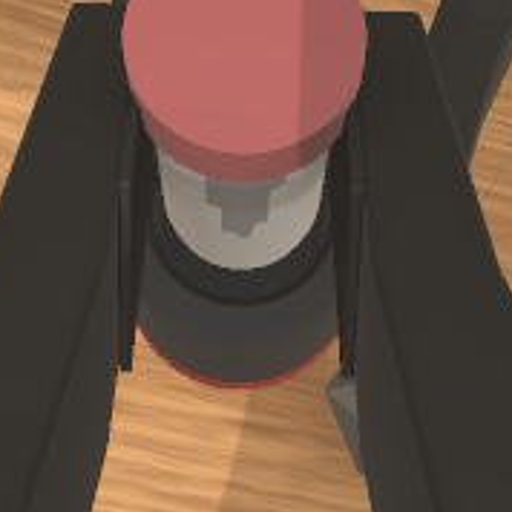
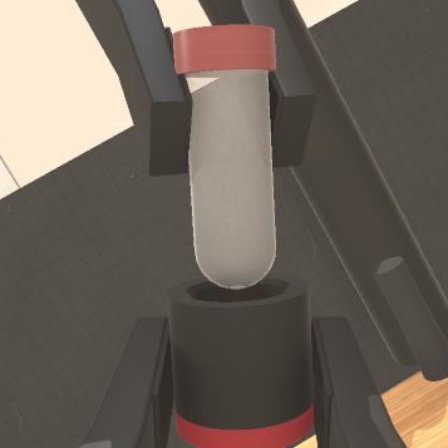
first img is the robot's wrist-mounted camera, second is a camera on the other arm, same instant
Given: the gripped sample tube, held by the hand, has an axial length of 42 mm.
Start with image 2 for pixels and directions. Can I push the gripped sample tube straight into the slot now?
Yes. It's lined up and straight, so push it straight in.
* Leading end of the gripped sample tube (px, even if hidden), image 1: (241, 207)
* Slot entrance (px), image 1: (241, 204)
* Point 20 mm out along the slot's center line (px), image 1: (243, 134)
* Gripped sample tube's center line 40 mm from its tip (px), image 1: (244, 43)
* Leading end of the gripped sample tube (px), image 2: (237, 287)
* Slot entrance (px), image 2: (237, 288)
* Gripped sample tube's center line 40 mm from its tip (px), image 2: (224, 44)
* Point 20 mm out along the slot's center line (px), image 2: (231, 169)
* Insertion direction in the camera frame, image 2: [0.05, 0.99, 0.12]
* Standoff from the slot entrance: 0.02 cm
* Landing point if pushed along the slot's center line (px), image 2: (237, 288)
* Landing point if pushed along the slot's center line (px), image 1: (241, 207)
